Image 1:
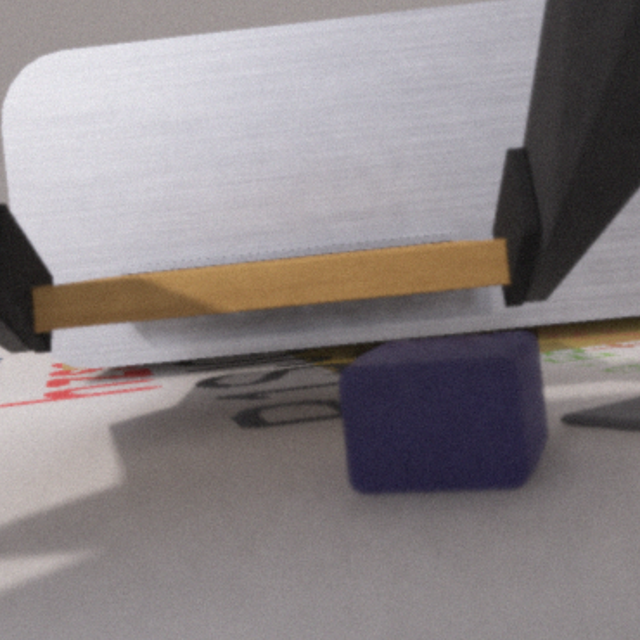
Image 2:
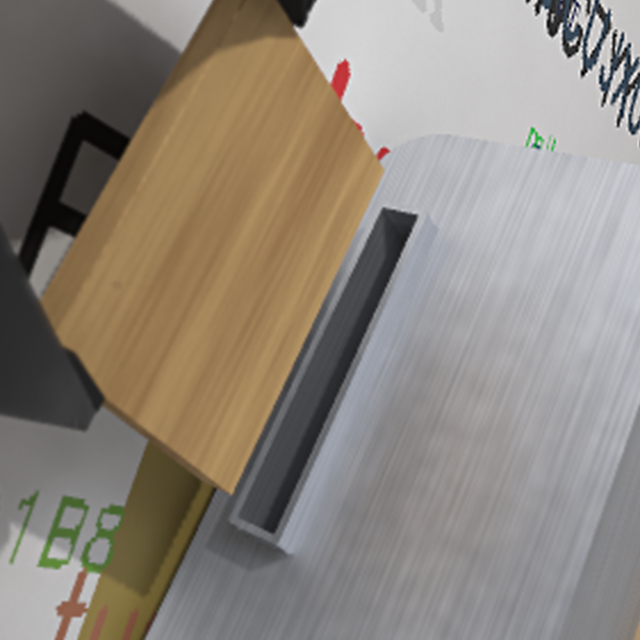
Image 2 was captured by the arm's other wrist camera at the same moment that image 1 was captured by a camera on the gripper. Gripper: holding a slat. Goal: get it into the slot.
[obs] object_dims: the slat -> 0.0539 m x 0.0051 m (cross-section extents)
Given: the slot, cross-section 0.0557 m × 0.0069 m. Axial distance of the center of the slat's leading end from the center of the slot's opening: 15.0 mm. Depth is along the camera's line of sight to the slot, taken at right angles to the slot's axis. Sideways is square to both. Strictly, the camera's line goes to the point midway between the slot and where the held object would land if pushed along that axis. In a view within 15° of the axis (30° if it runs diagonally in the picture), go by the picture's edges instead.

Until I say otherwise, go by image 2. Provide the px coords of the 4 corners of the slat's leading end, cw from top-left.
[357, 165], [385, 171], [232, 495], [204, 482]
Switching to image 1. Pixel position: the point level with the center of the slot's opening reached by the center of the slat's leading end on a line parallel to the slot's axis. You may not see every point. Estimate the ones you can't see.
[288, 273]
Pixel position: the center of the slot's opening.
[288, 278]
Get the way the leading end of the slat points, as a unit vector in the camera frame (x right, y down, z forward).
[0.06, 0.00, 1.00]
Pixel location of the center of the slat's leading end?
[284, 275]
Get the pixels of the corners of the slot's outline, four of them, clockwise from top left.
[121, 274], [454, 240], [458, 281], [125, 315]
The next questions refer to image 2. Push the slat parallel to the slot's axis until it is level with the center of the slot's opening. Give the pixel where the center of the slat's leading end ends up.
[336, 361]
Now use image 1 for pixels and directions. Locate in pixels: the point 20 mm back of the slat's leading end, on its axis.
[278, 279]
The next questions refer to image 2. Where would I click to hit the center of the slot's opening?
[332, 359]
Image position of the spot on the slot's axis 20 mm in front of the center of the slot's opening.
[281, 302]
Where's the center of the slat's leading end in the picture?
[299, 319]
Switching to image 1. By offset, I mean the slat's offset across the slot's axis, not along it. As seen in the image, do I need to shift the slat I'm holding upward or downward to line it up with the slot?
downward
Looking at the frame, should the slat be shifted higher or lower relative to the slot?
Lower
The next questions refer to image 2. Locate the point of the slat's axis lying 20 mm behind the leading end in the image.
[240, 254]
